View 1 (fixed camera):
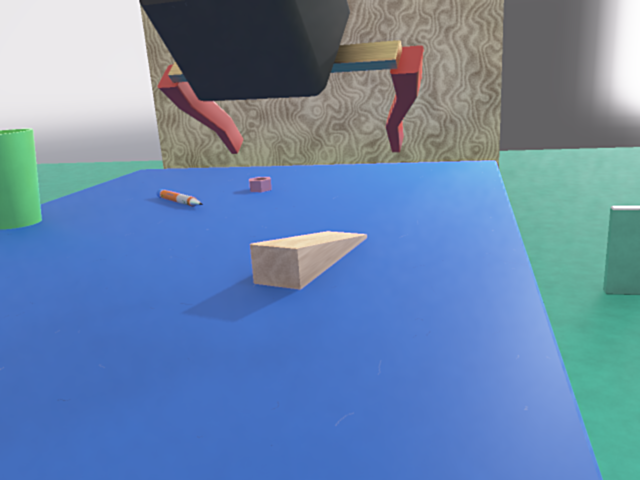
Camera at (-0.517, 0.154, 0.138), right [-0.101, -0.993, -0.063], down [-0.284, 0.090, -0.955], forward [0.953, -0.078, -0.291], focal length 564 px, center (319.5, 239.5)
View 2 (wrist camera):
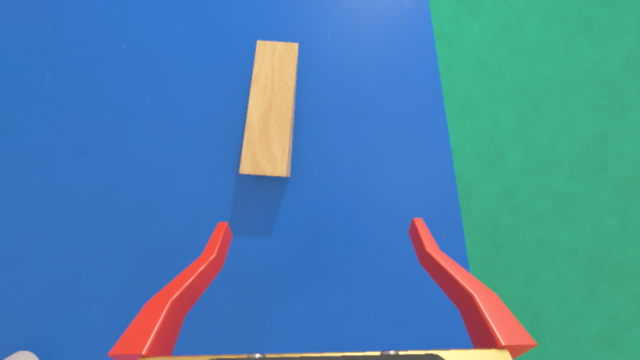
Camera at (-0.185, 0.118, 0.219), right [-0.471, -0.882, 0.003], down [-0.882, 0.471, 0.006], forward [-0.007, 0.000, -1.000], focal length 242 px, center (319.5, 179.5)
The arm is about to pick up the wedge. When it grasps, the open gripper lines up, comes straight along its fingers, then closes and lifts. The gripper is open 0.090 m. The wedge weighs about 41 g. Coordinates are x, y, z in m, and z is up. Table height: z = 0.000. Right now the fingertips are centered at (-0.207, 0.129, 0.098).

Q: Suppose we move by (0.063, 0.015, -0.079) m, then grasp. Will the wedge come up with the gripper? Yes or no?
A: Yes

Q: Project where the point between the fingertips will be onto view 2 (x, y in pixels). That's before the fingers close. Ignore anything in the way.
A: (267, 149)

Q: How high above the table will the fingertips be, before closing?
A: 0.019 m
